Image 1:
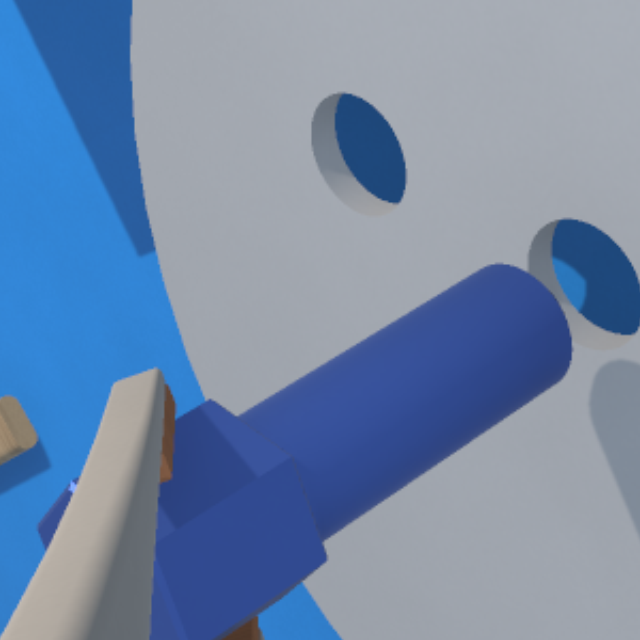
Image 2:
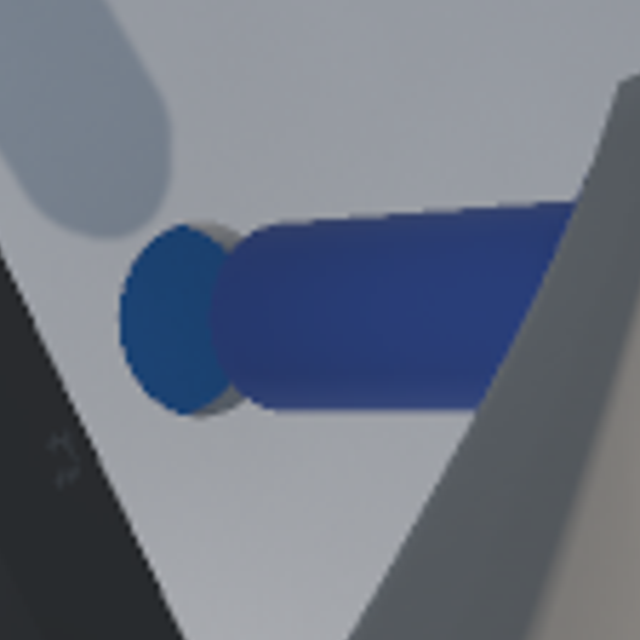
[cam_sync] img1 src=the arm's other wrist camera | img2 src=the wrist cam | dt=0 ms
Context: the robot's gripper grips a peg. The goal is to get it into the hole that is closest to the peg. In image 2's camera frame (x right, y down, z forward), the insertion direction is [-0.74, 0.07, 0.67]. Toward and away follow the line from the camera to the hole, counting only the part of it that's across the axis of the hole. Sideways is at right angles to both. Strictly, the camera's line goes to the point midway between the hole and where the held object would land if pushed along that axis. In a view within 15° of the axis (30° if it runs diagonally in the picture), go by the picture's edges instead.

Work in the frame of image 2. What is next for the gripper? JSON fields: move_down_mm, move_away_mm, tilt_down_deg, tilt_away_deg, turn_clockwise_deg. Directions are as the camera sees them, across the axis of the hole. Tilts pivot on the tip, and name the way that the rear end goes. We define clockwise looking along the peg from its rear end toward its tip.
{"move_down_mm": -0.1, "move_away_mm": 0.0, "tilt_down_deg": 0, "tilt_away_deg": 0, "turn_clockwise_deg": 0}
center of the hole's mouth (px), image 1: [583, 285]
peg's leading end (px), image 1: [525, 321]
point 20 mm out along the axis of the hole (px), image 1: [459, 365]
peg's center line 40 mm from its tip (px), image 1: [246, 500]
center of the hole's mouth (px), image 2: [201, 319]
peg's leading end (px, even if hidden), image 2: [276, 317]
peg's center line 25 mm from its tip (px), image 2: [495, 309]
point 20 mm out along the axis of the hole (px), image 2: [362, 312]
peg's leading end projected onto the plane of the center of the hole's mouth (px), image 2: [202, 320]
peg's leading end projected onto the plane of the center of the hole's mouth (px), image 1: [583, 284]
